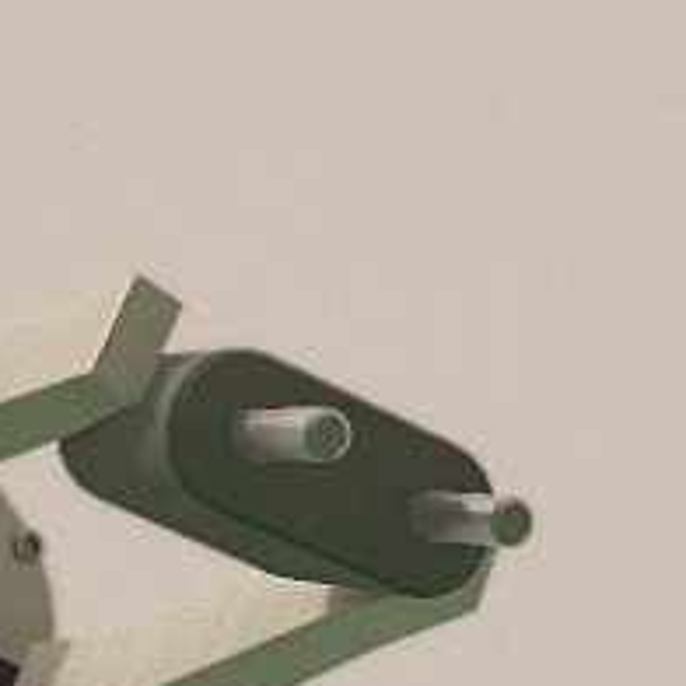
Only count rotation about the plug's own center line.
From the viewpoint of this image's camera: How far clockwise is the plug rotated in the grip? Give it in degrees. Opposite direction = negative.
-7.5
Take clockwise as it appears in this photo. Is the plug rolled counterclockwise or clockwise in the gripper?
counterclockwise
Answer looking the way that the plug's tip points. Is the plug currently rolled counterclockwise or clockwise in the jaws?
clockwise
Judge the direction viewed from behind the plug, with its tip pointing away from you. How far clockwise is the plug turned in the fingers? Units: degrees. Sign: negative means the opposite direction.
7.5
